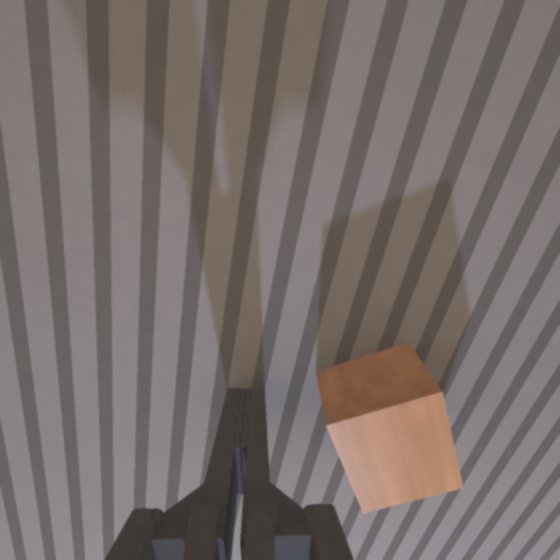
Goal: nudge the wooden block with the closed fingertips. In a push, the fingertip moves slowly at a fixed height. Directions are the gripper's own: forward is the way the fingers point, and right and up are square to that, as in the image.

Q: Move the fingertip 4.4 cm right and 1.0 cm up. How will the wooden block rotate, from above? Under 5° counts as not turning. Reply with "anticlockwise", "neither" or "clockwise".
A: clockwise

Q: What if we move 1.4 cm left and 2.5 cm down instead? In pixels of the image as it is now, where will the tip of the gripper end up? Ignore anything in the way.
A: [216, 455]

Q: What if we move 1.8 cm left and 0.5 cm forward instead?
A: [205, 401]
